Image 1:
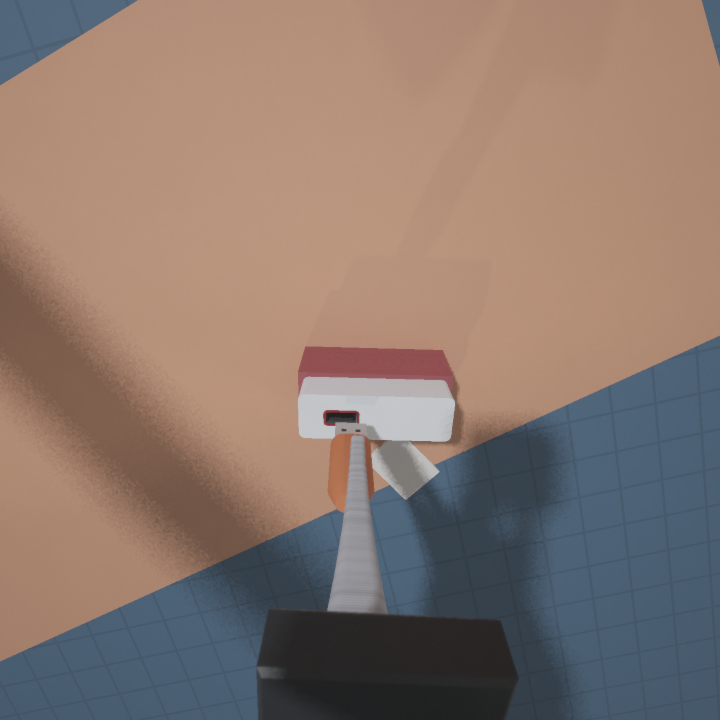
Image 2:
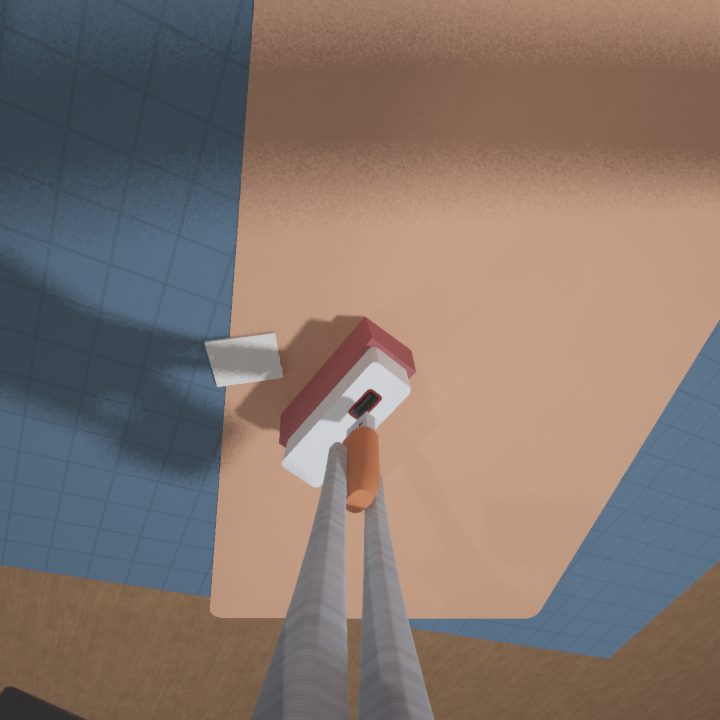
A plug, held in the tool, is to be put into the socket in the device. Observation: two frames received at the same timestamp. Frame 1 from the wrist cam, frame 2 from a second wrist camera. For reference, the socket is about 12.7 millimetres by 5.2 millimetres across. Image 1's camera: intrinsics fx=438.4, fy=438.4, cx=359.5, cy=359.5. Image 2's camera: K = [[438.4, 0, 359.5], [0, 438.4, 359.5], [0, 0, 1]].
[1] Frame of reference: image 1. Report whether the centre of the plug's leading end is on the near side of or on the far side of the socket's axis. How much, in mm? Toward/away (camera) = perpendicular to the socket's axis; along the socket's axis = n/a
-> Near side, 1.1 mm
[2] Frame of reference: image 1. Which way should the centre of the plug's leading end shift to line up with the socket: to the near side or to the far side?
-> Far side
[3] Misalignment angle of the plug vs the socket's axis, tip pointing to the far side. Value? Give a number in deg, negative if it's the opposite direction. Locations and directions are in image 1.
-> 0
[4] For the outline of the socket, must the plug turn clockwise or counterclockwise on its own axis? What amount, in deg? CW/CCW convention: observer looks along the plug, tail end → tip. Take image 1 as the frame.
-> Counterclockwise, 2 degrees
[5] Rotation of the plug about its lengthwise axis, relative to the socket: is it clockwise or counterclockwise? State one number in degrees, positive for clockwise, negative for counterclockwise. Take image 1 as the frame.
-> +2
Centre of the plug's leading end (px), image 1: (350, 427)
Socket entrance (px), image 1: (341, 418)
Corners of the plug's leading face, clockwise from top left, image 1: (335, 421), (366, 423), (365, 433), (335, 431)
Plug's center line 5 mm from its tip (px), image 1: (350, 434)
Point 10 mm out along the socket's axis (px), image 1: (340, 431)
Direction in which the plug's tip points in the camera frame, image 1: [-0.02, -0.39, 0.92]
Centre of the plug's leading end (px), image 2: (360, 424)
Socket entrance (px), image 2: (364, 405)
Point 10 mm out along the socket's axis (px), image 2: (365, 417)
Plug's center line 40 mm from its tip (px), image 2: (358, 493)
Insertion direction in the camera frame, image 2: [0.00, -0.38, 0.92]
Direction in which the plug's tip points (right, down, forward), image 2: [0.02, -0.40, 0.92]
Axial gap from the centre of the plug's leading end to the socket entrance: 8.6 mm
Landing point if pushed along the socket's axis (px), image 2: (360, 413)
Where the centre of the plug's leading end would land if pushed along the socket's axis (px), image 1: (351, 416)
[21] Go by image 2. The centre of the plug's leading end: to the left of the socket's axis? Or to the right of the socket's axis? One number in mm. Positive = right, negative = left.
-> -1.8
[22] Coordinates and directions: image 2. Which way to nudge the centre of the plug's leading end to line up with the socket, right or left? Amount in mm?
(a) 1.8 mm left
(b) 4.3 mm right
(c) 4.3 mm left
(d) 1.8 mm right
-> d
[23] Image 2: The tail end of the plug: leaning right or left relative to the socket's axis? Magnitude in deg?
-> Left, 1 degree
